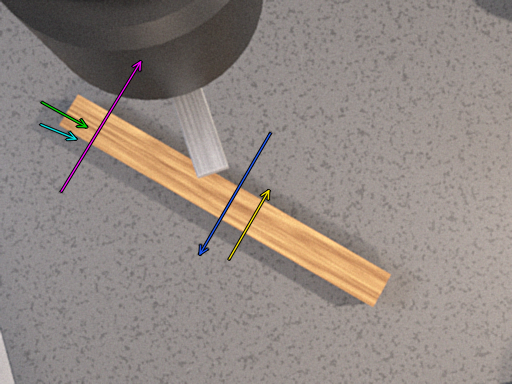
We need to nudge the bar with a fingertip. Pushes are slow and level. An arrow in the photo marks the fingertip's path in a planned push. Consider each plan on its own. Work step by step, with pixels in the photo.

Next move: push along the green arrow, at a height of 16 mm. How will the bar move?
Center of mass: [224, 200]
Path: [41, 102] to [86, 126]
Looking along the push, its line passes 2 mm right of the center of mass.
That leaves almost no lever to turn it.
Answer: It slides along with almost no turn.

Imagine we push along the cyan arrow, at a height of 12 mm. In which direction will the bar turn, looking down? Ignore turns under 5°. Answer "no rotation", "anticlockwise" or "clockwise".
Center of mass: [224, 200]
Path: [40, 124] to [75, 138]
The line of the push goes through the center of mass.
That leaves almost no lever to turn it.
Answer: no rotation
